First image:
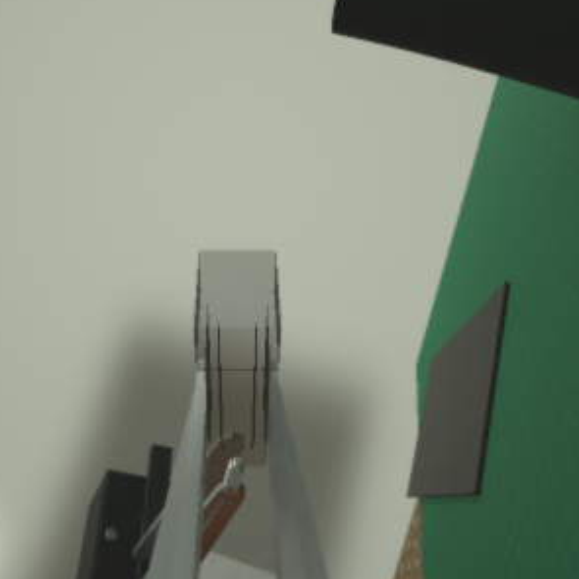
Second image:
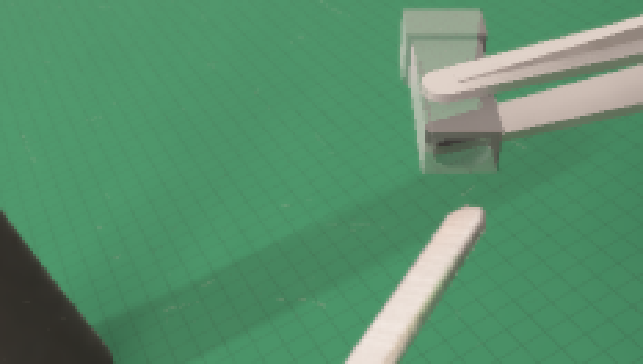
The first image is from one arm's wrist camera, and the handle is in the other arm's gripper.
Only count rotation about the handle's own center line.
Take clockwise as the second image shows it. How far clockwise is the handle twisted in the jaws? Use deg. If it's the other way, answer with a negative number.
-17

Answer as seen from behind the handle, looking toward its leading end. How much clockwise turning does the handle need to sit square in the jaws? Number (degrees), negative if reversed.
17

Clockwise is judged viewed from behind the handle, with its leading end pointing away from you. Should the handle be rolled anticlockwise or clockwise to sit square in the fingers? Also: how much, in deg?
17° clockwise

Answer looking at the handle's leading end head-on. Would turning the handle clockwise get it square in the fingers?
no

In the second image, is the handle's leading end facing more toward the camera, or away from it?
away
